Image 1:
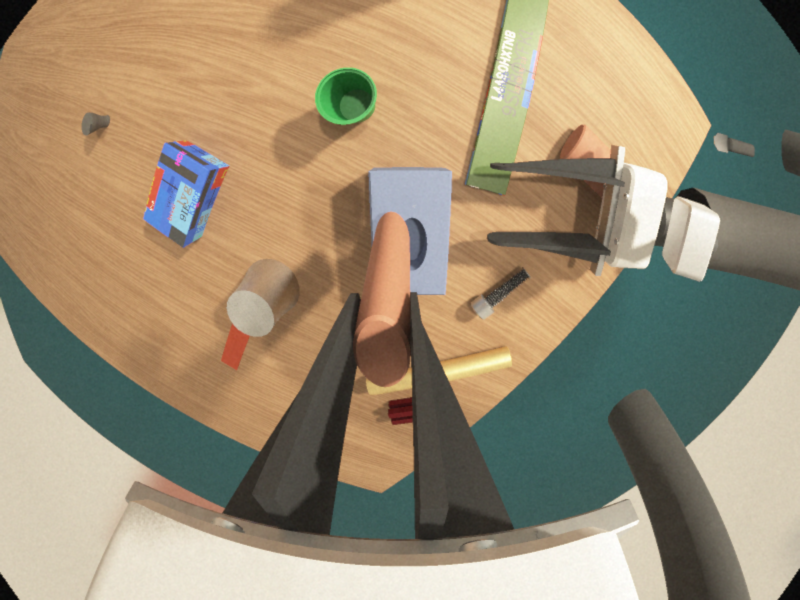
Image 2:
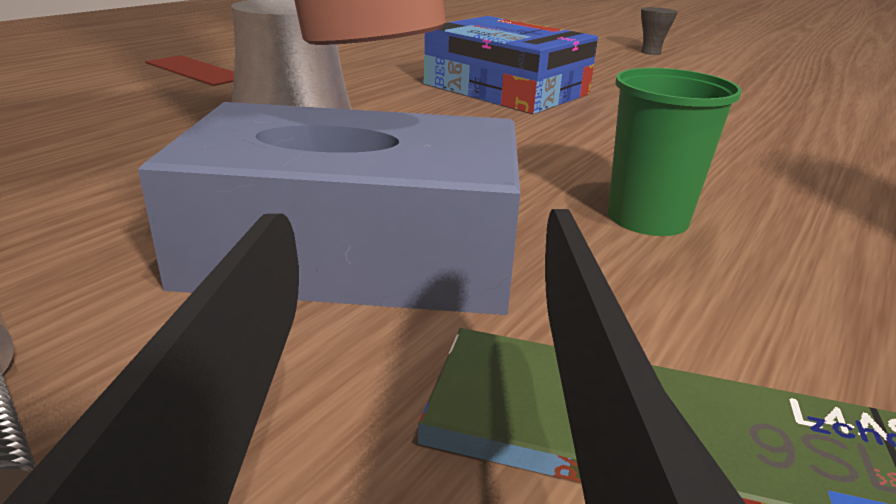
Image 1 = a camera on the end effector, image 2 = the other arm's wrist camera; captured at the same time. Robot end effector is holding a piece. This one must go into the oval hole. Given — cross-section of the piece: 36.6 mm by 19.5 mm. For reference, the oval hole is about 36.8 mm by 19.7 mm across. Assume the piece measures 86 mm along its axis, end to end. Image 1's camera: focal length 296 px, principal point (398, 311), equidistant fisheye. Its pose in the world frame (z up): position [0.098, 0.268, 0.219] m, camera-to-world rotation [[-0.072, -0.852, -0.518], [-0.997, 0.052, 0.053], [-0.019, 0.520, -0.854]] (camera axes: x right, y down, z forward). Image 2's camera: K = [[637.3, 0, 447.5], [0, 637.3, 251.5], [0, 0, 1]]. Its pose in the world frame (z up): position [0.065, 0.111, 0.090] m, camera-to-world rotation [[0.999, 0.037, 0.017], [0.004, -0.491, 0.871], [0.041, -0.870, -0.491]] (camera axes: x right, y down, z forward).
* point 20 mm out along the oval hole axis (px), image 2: (323, 58)
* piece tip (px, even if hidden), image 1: (392, 240)
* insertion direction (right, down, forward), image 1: [0.02, -0.52, 0.85]
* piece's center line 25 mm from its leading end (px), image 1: (390, 263)

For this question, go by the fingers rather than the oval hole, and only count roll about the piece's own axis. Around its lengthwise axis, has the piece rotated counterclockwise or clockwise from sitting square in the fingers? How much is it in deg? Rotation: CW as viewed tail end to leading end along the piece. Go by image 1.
0.1° counterclockwise
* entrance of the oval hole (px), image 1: (412, 244)
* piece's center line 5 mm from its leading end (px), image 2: (371, 14)

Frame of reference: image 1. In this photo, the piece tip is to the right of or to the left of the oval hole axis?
left
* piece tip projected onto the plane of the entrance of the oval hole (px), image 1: (393, 229)
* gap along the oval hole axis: 24 mm
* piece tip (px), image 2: (374, 35)

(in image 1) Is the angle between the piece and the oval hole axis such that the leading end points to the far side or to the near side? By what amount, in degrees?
8.9° to the near side

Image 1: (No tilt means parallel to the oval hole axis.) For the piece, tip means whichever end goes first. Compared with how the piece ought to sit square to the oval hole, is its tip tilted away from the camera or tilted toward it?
Toward it

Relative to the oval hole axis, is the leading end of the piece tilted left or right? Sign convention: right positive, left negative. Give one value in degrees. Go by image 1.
0.2
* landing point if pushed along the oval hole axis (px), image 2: (375, 126)

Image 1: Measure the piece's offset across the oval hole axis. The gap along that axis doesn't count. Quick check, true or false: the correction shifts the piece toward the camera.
False

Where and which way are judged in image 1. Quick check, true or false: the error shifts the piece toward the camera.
True
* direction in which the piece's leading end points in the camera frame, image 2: [0.11, 0.87, 0.47]
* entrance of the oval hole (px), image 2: (327, 138)
